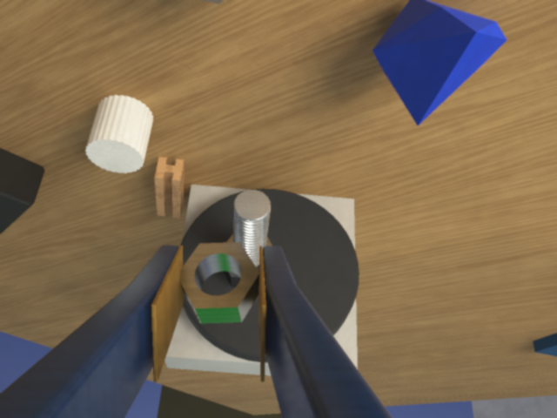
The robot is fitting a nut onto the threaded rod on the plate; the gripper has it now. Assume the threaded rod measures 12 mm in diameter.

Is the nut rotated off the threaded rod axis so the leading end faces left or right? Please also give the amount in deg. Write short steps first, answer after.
Leading end at (222, 290)
10 mm back along its center line: (218, 274)
If it were straight, that would be at (222, 276)
The difference has a component of 4.5 px left
At about 3.79 px/mm, that's 4.5 / 3.79 = 1.2 mm
Its rear end leans asin(1.2 / 10) = 7° that way, so its leading end points right
=> 7 degrees right
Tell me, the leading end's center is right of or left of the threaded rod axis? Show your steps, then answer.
Leading end at (222, 290), threaded rod at (252, 204)
Gap along the axis ≈ 3.3 mm
Pushed straight on, it lands at (222, 295)
Its miss has a component of 26.0 px left
Scale that way ≈ 3.33 px/mm
Offset = 26.0 / 3.33 = 7.8 mm
=> Left
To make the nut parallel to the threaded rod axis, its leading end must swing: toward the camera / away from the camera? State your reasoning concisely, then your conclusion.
Leading end at (222, 290)
10 mm back along its center line: (218, 274)
If it were straight, that would be at (222, 276)
The difference has a component of 2.2 px away from the camera
At about 3.48 px/mm, that's 2.2 / 3.48 = 0.6 mm
Its rear end leans asin(0.6 / 10) = 3° that way, so its leading end points toward the camera
=> Away
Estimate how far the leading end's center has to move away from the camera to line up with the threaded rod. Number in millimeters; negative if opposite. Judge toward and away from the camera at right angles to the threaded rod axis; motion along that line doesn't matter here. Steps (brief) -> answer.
Leading end at (222, 290), threaded rod at (252, 204)
Gap along the axis ≈ 3.3 mm
Pushed straight on, it lands at (222, 295)
Its miss has a component of 91.5 px toward the camera
Scale that way ≈ 2.98 px/mm
Offset = 91.5 / 2.98 = 30.7 mm
=> 30.7
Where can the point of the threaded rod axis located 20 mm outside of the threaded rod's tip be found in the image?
(255, 168)
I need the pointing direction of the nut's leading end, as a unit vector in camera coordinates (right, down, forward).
[0.04, 0.56, 0.83]
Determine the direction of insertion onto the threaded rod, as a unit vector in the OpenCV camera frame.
[-0.08, 0.51, 0.86]
